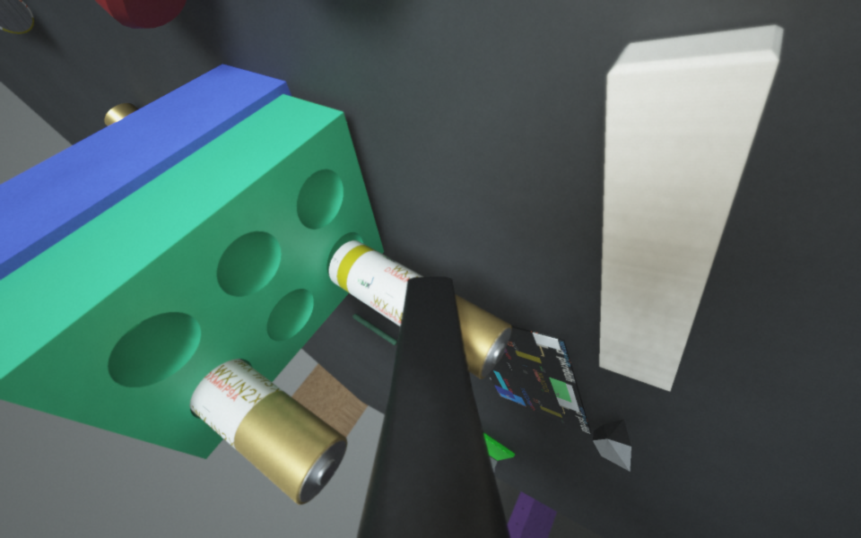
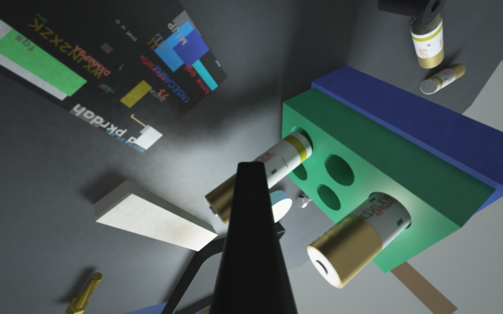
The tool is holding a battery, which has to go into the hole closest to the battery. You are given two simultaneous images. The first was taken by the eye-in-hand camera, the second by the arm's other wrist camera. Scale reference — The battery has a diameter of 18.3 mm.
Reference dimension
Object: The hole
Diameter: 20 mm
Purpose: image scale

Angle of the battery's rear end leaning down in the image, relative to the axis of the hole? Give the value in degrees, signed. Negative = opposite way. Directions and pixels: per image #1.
3.5
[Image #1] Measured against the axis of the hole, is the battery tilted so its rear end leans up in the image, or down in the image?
down
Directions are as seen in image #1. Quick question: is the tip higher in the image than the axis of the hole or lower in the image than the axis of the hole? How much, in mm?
1.7 mm lower
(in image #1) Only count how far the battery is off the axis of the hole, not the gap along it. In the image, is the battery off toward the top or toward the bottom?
Bottom
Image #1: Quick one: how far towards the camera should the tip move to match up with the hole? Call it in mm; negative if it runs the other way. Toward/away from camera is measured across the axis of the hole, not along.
-0.7
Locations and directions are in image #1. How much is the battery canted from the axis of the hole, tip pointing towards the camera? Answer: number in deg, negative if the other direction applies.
-5.6
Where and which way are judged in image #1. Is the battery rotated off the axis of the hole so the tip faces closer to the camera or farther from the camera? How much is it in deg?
5.6 degrees farther
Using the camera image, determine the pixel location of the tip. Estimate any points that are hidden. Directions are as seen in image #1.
x=347, y=262
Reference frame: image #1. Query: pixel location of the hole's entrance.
x=345, y=256
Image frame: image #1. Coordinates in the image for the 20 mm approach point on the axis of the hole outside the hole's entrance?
x=387, y=277
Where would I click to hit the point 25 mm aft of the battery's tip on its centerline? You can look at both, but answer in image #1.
x=396, y=291
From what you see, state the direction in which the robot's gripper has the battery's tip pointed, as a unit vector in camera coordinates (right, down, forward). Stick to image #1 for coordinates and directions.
[-0.78, -0.41, 0.47]
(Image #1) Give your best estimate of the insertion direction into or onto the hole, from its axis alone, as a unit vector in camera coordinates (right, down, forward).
[-0.85, -0.38, 0.37]
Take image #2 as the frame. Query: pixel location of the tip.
x=300, y=143
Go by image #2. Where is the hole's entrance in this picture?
x=301, y=140
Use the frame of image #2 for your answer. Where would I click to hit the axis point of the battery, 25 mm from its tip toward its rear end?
x=270, y=166
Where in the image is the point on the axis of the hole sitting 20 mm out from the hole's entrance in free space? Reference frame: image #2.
x=276, y=155
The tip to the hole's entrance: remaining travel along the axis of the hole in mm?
2.6 mm
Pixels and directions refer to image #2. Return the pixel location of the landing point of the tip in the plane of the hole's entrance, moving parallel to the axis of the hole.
x=303, y=142
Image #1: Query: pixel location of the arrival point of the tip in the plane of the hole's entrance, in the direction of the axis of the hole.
x=342, y=259
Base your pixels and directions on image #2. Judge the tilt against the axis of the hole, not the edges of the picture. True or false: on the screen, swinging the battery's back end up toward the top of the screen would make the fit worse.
False
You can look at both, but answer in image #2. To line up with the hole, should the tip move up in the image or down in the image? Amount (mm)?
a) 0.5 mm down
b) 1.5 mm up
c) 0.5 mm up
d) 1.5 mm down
b
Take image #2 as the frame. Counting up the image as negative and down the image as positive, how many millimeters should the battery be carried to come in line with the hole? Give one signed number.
-1.5 mm
